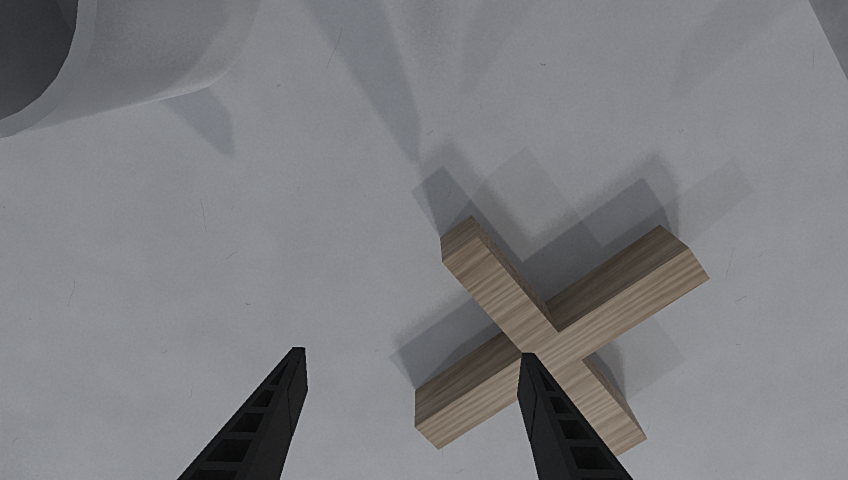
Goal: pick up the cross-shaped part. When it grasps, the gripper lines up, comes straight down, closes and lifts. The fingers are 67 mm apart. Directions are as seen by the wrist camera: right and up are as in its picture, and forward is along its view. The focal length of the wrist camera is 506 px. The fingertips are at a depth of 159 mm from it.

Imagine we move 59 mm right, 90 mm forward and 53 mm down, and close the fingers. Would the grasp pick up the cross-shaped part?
No

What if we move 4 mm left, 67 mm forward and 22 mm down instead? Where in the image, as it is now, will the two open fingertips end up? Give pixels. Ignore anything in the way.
(333, 379) and (482, 382)
